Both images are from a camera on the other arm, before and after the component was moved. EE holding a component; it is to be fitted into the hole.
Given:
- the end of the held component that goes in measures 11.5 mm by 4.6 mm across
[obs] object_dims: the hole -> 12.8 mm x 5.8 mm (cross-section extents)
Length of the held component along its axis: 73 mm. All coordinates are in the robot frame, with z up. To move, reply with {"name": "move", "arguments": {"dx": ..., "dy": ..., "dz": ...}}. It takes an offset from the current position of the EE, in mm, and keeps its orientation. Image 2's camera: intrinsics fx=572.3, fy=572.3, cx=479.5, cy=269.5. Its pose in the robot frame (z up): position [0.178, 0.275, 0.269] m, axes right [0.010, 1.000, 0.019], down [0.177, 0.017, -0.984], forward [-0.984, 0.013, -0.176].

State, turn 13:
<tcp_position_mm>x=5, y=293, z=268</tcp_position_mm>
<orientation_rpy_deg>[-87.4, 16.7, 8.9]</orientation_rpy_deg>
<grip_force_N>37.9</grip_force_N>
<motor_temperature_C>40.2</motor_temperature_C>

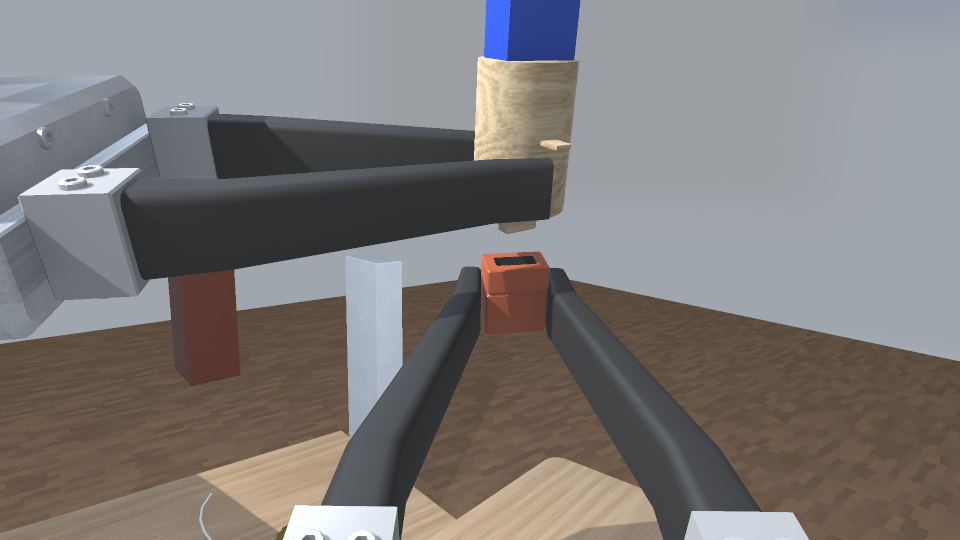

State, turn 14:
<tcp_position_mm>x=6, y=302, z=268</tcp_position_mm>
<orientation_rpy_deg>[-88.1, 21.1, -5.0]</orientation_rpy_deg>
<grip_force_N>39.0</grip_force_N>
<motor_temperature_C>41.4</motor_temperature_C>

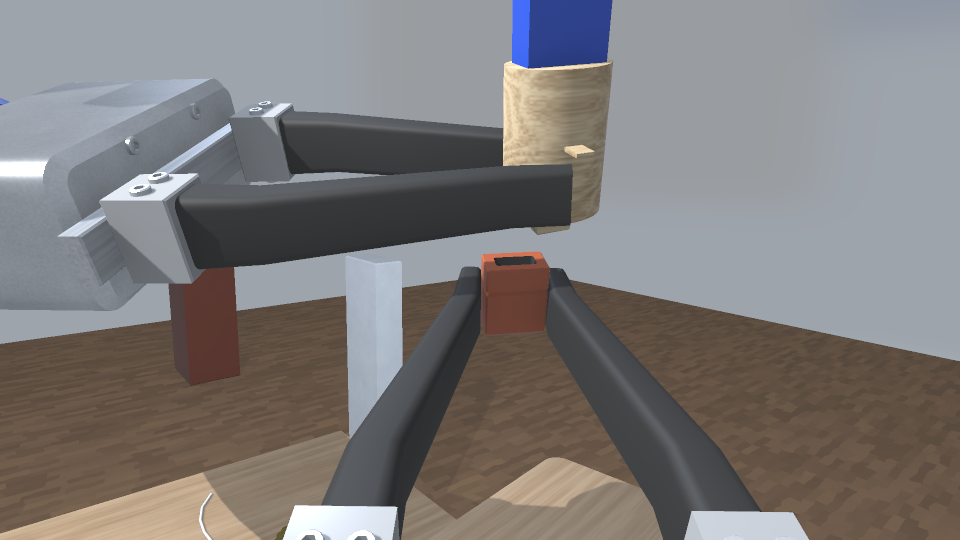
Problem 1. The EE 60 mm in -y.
{"name": "move", "arguments": {"dx": 0, "dy": -60, "dz": 0}}

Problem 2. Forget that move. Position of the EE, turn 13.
x=5, y=293, z=268
